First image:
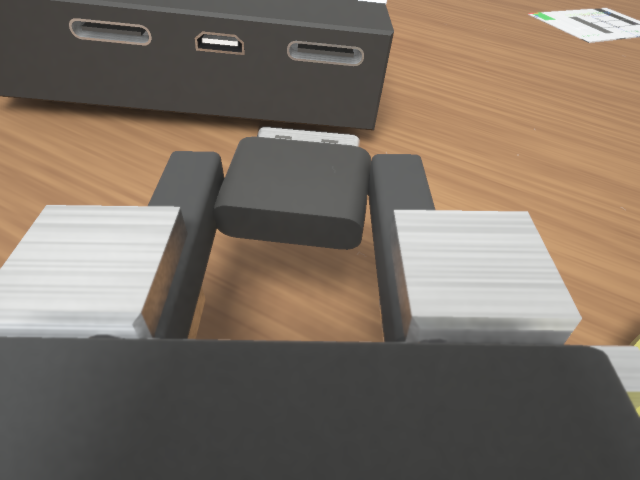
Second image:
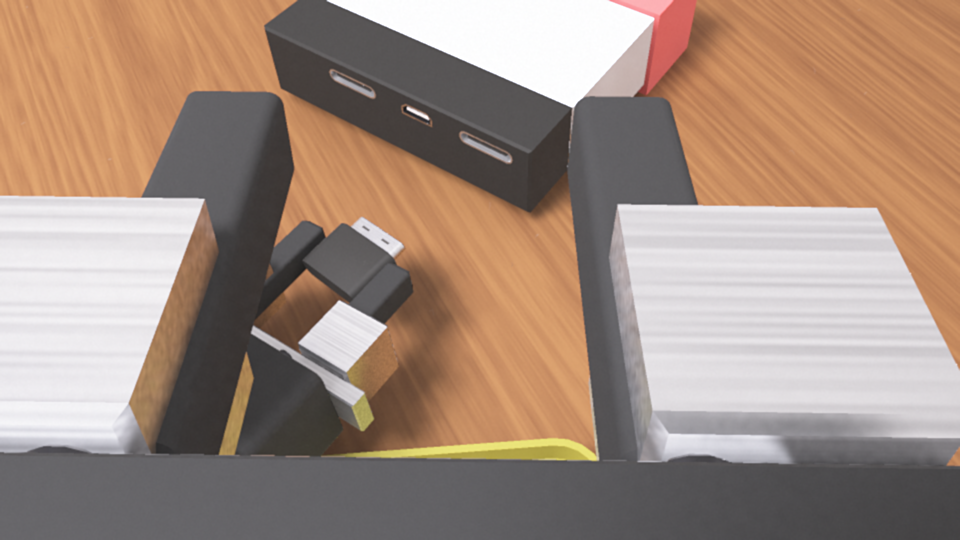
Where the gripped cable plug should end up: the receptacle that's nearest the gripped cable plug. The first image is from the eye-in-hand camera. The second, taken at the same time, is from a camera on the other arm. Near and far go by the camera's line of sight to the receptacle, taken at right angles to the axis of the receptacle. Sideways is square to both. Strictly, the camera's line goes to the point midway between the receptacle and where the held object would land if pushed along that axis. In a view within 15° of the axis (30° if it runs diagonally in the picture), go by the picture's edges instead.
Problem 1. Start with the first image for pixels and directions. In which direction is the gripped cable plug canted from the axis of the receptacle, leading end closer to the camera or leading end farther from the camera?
Closer
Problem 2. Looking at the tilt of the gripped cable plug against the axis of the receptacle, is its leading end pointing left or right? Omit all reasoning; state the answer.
Right
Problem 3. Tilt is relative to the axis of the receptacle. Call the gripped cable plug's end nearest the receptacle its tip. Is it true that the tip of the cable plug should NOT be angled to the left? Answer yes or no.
no
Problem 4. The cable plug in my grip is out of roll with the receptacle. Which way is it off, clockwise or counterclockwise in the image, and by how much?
Counterclockwise, by 5°.
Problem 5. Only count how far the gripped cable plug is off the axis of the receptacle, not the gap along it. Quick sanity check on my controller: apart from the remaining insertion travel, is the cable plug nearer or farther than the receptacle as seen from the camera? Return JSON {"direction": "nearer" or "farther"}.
{"direction": "nearer"}
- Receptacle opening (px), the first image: [325, 53]
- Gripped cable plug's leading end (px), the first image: [308, 137]
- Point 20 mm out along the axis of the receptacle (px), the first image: [325, 80]
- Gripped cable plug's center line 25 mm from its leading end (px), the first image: [288, 221]
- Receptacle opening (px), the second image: [485, 147]
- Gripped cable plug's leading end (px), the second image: [383, 232]
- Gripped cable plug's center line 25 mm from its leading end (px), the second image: [333, 280]
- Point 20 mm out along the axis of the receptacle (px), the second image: [455, 178]
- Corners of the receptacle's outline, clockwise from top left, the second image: [461, 131], [510, 154], [510, 163], [461, 140]
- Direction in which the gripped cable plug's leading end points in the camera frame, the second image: [0.66, -0.68, 0.32]
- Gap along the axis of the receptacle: 58.1 mm
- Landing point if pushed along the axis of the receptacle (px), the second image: [476, 137]
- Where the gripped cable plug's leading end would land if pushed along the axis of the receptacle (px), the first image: [314, 41]
